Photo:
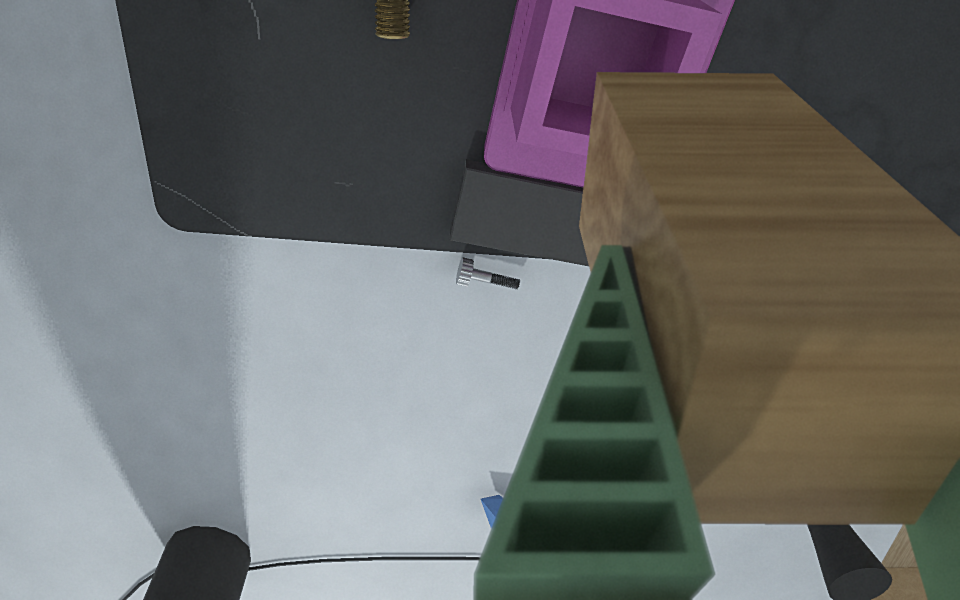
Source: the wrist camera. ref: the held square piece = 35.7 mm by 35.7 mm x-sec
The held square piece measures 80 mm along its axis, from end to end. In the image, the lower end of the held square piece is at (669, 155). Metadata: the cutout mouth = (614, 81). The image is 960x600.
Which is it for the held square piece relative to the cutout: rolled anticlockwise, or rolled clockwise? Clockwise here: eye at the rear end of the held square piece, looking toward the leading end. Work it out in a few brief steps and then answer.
Across its leading end, its midline runs from (587, 154) to (750, 156)
Matched to the cutout, that would run from (590, 139) to (745, 171)
So it's rolled about 11° anticlockwise
=> Anticlockwise
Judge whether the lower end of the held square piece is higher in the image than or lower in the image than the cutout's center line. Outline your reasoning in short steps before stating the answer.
Leading end at (669, 155), cutout at (614, 81)
Gap along the axis ≈ 67.5 mm
Pushed straight in, it lands at (611, 71)
Its miss has a component of 10.2 px toward the top of the picture
Scale that way ≈ 3.37 px/mm
Offset = 10.2 / 3.37 = 3.0 mm
=> Higher
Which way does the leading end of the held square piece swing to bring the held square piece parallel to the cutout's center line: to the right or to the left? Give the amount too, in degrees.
Left, 1°
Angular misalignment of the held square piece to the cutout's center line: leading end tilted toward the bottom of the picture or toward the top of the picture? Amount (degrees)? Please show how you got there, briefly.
Leading end at (669, 155)
50 mm back along its center line: (744, 288)
If it were straight, that would be at (752, 277)
The difference has a component of 11.7 px toward the bottom of the picture
At about 5.59 px/mm, that's 11.7 / 5.59 = 2.1 mm
Its rear end leans asin(2.1 / 50) = 2° that way, so its leading end points toward the top of the picture
=> Up, 2°
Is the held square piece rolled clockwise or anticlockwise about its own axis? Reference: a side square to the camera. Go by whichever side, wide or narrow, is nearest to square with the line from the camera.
Clockwise
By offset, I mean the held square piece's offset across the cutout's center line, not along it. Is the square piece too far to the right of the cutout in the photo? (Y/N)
N
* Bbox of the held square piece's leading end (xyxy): [579, 72, 773, 227]
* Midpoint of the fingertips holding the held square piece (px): (733, 270)
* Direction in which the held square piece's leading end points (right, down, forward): [-0.01, -0.59, 0.80]
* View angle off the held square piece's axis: 29°
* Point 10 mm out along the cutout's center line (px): (621, 91)
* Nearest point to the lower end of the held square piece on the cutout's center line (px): (672, 168)
